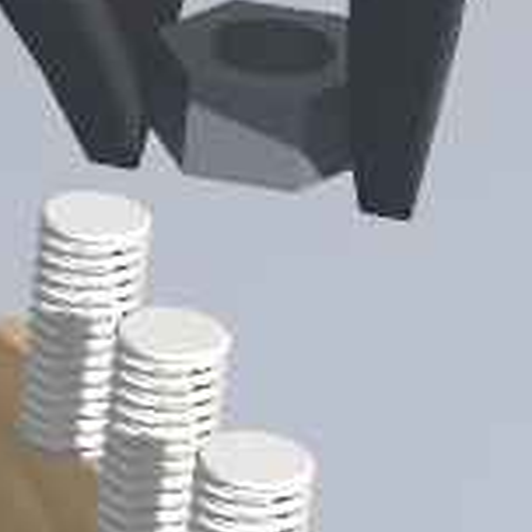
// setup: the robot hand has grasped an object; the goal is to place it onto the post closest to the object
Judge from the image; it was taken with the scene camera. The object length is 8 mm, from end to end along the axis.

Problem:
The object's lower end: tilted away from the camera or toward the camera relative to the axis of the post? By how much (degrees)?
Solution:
1° away
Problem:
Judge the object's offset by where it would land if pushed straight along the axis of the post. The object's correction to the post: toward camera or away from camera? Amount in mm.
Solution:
Toward camera, 2.2 mm.
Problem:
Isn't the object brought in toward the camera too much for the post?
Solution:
No
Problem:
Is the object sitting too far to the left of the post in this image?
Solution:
Yes
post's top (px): (255, 456)
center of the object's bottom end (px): (260, 143)
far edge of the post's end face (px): (258, 430)
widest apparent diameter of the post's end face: 118 px
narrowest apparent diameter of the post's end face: 54 px
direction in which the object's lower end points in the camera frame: [-0.02, 0.85, 0.52]
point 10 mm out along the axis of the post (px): (269, 347)
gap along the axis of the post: 26.9 mm
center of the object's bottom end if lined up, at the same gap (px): (293, 159)
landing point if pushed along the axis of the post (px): (223, 440)
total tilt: 1°
